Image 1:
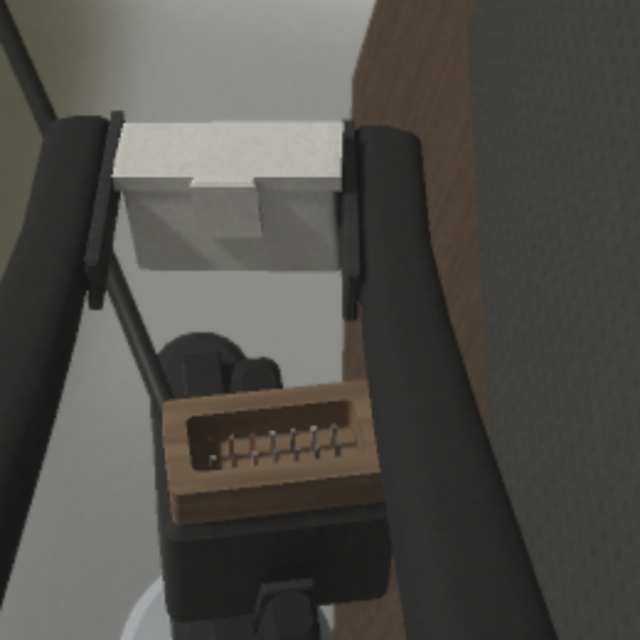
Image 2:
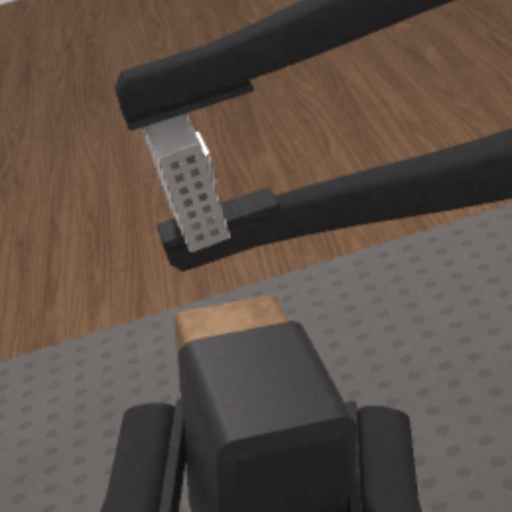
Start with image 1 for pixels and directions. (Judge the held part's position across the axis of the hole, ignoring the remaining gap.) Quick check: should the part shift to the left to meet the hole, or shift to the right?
It should shift to the right.
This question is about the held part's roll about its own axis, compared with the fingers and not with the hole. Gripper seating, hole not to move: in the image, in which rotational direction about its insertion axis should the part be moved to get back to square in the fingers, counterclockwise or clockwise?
Counterclockwise
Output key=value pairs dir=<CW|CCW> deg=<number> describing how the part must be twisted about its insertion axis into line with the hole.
dir=CCW deg=14
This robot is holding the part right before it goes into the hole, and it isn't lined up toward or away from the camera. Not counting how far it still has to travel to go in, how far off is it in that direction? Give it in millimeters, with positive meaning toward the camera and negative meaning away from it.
+7 mm
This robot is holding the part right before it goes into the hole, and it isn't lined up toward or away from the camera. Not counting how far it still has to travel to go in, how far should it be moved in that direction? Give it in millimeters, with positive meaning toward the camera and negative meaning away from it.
-7 mm
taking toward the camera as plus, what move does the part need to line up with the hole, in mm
-7 mm
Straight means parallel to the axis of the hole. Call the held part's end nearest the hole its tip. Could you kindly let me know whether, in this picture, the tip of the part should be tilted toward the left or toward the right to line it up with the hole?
The tip should be tilted toward the left.
